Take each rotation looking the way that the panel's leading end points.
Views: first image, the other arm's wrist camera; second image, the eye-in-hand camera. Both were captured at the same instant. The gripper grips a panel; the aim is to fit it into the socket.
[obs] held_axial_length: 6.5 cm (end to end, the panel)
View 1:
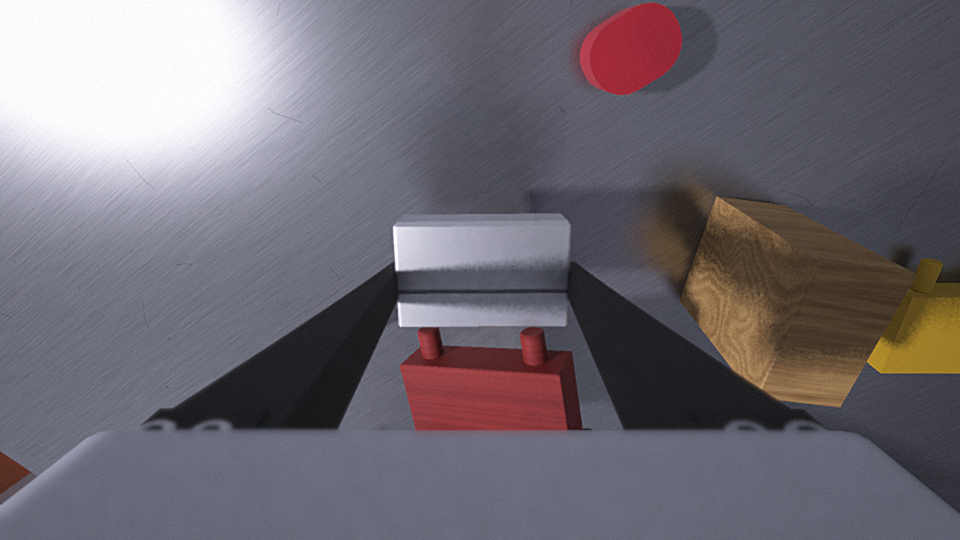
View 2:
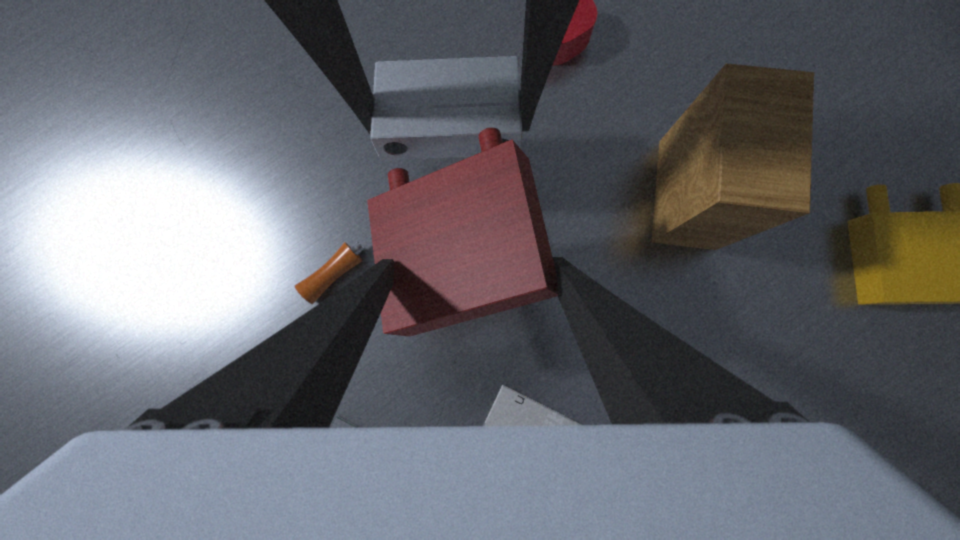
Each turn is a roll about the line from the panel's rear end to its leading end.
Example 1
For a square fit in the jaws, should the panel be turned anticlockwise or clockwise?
Clockwise
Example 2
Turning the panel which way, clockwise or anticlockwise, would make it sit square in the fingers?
Clockwise
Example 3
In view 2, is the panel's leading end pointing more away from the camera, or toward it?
Away
